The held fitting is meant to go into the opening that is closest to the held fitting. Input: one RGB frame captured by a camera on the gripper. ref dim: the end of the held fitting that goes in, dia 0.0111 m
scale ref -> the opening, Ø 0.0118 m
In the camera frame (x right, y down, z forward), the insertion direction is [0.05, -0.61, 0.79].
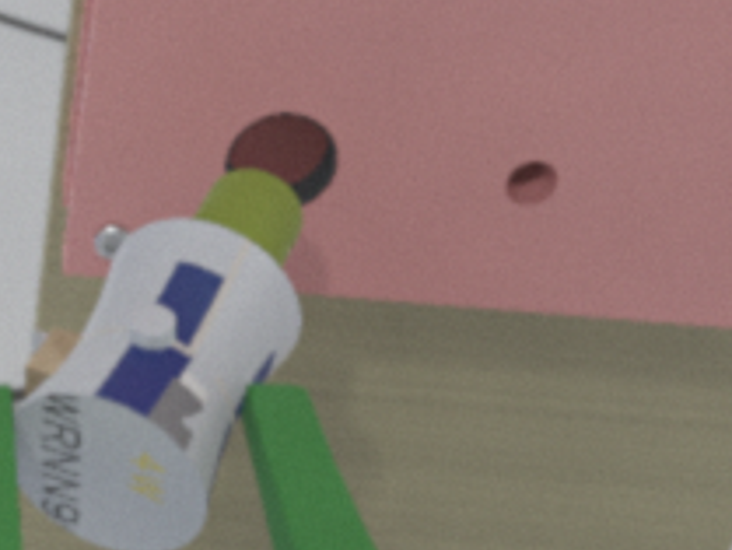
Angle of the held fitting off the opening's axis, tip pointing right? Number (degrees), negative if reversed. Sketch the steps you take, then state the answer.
Tip at (256, 208)
30 mm back along its center line: (156, 383)
If it were straight, that would be at (284, 364)
The difference has a component of 131.3 px left
At about 10.19 px/mm, that's 131.3 / 10.19 = 12.9 mm
Its rear end leans asin(12.9 / 30) = 25° that way, so its tip points right
So: +25
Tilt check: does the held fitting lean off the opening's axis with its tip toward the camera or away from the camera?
toward
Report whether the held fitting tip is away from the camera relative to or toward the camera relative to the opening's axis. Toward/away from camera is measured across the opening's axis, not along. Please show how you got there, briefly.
Tip at (256, 208), opening at (281, 163)
Gap along the axis ≈ 11.5 mm
Pushed straight in, it lands at (247, 158)
Its miss has a component of 12.0 px toward the camera
Scale that way ≈ 7.52 px/mm
Offset = 12.0 / 7.52 = 1.6 mm
So: toward
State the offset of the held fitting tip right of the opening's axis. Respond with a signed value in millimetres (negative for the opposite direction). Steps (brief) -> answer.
Tip at (256, 208), opening at (281, 163)
Gap along the axis ≈ 11.5 mm
Pushed straight in, it lands at (247, 158)
Its miss has a component of 32.2 px left
Scale that way ≈ 8.76 px/mm
Offset = 32.2 / 8.76 = 3.7 mm
So: -3.7
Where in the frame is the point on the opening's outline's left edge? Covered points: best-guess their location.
(231, 174)
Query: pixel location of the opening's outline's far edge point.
(289, 206)
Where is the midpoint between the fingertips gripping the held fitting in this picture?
(127, 400)
